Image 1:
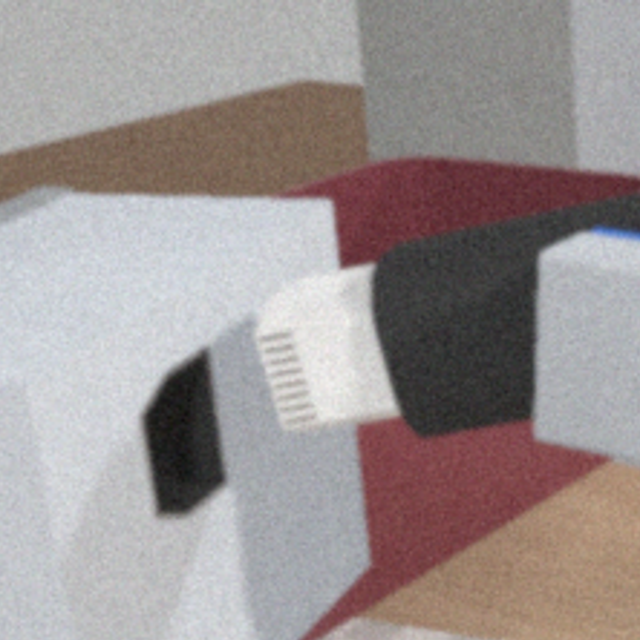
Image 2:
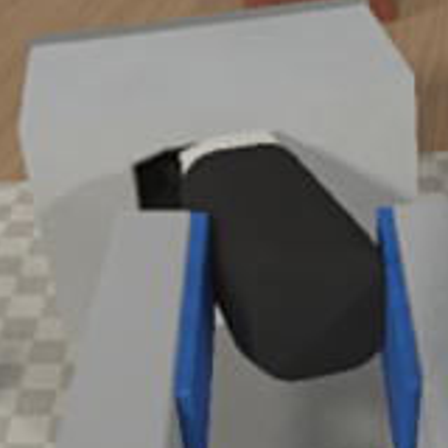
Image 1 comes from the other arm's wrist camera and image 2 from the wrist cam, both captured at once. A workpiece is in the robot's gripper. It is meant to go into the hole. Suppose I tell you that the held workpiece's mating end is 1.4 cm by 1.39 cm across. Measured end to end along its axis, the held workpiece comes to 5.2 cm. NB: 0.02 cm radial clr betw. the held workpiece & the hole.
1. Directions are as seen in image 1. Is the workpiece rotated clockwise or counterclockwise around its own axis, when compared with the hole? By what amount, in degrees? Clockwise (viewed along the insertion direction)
2° clockwise

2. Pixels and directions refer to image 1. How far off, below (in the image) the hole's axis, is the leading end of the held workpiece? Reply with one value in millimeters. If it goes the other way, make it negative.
-8.3

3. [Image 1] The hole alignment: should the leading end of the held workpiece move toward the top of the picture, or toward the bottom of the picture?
down

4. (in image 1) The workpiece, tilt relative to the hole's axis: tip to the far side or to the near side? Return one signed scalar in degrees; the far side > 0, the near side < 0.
-2

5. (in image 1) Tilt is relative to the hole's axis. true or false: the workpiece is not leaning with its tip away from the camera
true

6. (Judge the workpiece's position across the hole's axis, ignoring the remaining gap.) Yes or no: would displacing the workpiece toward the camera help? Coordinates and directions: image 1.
Yes

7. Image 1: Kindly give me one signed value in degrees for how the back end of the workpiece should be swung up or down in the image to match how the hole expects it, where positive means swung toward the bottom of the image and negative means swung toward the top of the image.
+13°

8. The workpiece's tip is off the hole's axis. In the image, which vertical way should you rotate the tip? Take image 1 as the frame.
Up

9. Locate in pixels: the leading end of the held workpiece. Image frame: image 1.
(290, 363)

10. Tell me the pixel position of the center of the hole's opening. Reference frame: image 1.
(184, 441)

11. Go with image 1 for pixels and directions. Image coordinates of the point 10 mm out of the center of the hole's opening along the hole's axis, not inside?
(275, 446)

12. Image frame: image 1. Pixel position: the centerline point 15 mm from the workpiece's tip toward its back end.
(429, 336)

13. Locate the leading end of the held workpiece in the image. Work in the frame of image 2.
(226, 175)

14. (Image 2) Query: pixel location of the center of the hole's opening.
(179, 185)

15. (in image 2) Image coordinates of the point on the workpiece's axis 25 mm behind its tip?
(263, 232)

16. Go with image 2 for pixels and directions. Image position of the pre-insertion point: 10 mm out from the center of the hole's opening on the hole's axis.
(184, 217)

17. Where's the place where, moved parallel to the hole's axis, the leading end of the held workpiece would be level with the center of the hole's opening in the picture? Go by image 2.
(220, 148)

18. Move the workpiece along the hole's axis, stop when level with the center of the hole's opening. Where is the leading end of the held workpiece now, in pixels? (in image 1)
(209, 359)
